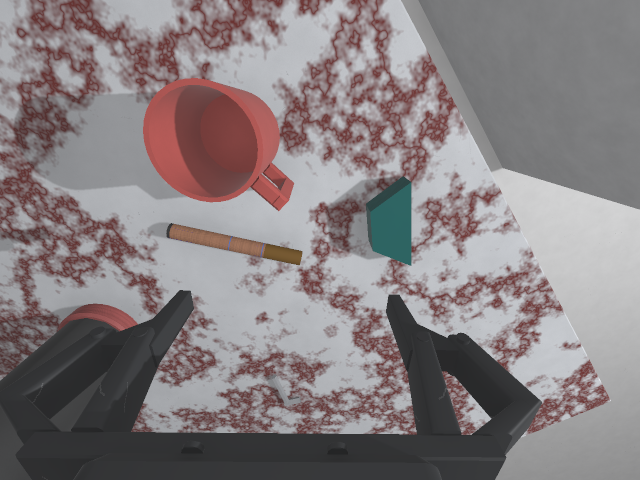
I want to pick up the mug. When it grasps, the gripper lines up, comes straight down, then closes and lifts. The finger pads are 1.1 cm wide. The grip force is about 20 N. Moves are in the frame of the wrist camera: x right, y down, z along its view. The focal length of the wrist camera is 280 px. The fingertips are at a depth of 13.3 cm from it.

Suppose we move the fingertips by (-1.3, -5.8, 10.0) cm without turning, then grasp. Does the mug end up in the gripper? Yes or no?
No

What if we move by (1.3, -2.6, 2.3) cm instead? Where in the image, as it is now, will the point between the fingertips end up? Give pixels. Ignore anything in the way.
(318, 246)

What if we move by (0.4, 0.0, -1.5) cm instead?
(295, 309)

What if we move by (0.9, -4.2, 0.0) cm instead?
(310, 214)

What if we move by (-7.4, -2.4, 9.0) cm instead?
(209, 246)
